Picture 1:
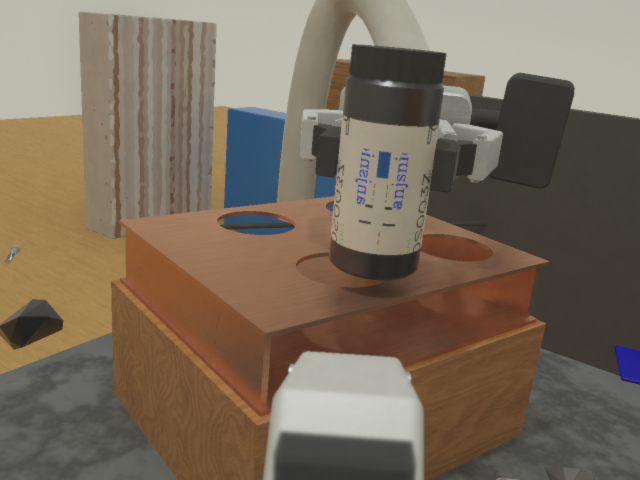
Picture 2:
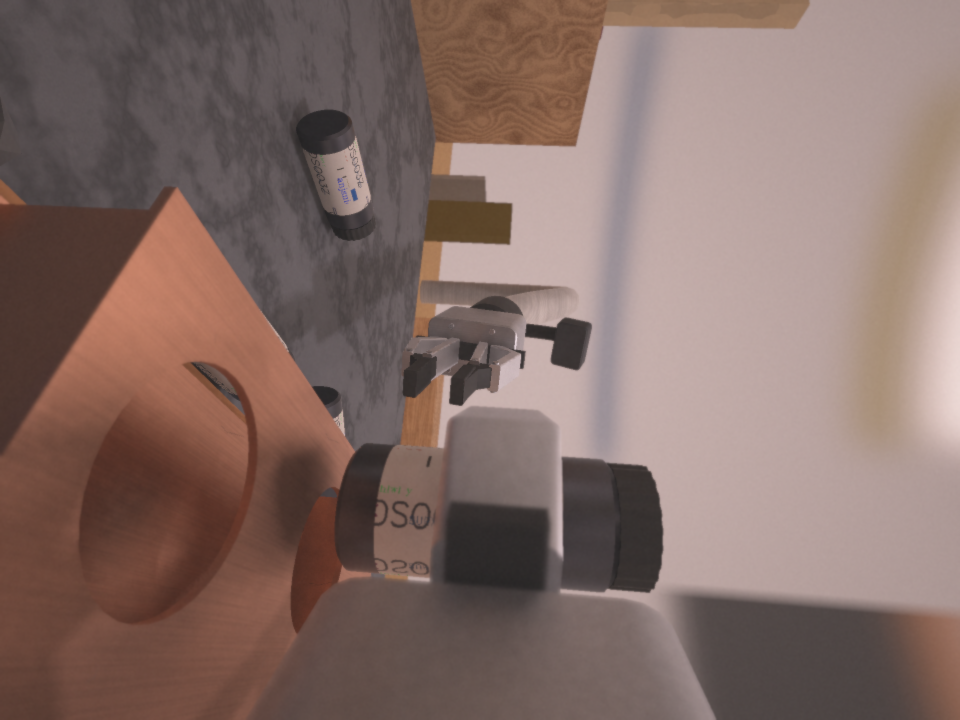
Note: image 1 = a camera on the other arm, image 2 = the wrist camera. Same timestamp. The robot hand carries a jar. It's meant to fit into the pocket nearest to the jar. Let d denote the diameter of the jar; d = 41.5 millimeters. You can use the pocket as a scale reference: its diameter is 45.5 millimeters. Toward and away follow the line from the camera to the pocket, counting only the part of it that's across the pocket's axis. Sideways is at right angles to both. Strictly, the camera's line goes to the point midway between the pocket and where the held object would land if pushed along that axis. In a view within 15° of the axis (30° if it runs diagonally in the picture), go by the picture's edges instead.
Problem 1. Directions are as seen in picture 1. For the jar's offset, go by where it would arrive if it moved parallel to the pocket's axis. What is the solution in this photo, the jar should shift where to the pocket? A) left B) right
A
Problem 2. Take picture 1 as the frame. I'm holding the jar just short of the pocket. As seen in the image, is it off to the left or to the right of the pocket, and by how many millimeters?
To the right, 14.2 mm
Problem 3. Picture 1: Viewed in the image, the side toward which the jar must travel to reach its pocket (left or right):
Left
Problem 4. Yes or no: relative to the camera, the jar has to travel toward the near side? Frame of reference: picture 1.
No
